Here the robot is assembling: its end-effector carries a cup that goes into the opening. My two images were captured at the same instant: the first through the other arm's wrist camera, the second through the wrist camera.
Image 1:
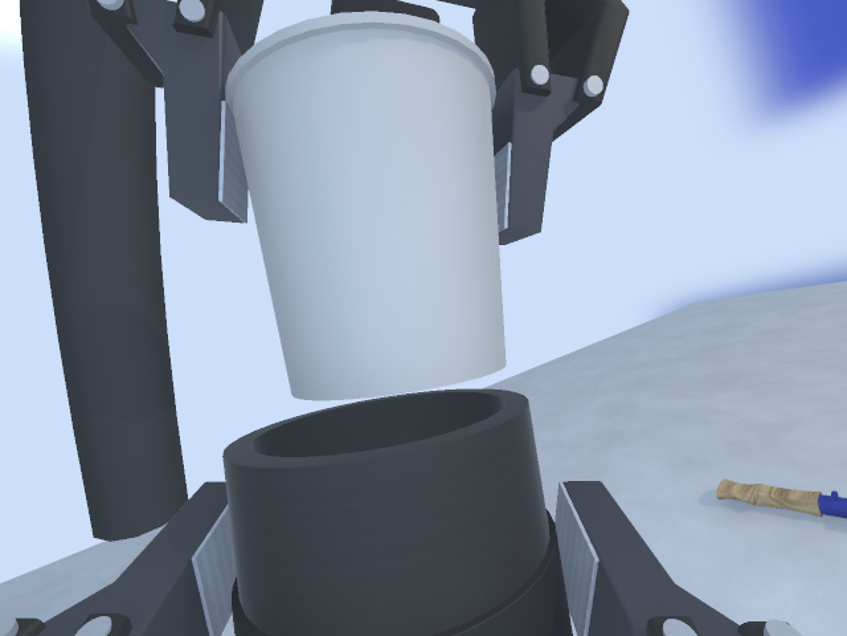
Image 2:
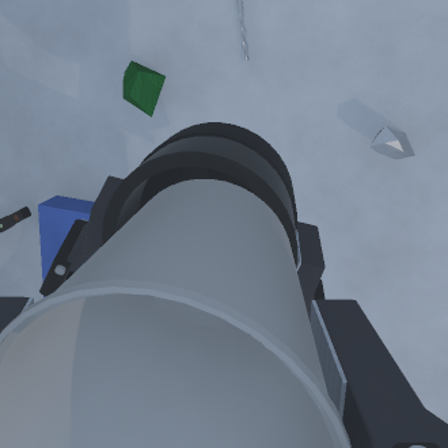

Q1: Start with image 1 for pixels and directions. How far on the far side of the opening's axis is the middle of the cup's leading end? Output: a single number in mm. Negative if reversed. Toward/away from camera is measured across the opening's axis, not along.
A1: 3.0

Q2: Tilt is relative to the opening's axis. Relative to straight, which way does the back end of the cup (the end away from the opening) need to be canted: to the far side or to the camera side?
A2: Far side

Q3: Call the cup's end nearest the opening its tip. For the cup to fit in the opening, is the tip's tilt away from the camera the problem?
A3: Yes
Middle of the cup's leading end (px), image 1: [400, 375]
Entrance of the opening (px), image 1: [382, 416]
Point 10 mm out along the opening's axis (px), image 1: [376, 376]
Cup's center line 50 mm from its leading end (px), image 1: [375, 186]
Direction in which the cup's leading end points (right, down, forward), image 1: [0.13, 0.99, -0.01]
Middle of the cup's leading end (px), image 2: [208, 256]
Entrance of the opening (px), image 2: [195, 248]
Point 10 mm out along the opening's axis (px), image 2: [189, 262]
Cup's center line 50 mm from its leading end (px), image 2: [173, 375]
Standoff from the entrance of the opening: 9.0 mm
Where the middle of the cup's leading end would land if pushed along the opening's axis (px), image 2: [212, 244]
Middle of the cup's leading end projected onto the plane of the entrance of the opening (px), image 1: [405, 410]

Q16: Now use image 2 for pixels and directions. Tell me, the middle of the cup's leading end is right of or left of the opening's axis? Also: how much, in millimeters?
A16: Right, 5.3 mm

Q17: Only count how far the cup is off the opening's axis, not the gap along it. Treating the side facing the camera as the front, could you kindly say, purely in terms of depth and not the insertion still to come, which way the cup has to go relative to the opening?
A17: Toward the back
